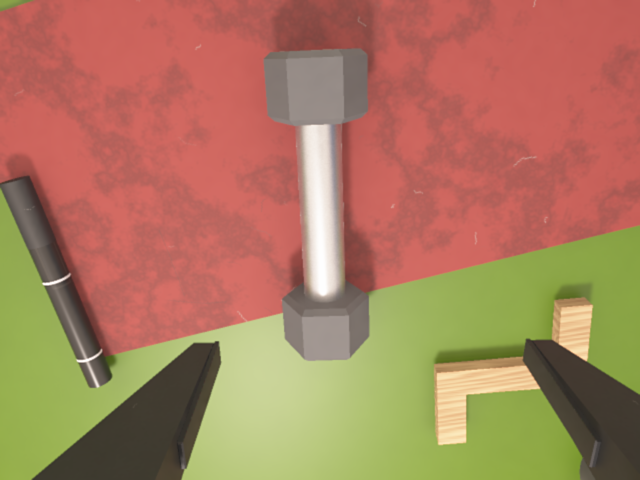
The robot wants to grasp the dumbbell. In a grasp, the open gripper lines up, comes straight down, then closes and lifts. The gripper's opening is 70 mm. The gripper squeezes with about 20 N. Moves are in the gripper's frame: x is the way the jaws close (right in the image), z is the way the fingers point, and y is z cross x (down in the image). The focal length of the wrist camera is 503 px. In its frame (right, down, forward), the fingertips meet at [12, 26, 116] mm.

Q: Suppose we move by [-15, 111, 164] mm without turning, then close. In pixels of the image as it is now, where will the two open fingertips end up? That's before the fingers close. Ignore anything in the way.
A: [263, 356] and [376, 355]

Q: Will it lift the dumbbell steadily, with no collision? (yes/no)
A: no

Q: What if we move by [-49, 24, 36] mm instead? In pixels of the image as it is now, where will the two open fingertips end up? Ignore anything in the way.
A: [93, 354] and [314, 352]

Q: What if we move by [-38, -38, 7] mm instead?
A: [38, 186] and [357, 182]

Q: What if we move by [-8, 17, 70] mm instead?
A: [239, 286] and [427, 284]

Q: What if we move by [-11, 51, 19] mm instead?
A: [211, 460] and [443, 459]

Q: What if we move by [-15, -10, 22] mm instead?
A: [175, 272] and [439, 270]

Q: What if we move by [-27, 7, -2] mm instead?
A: [106, 381] and [405, 379]
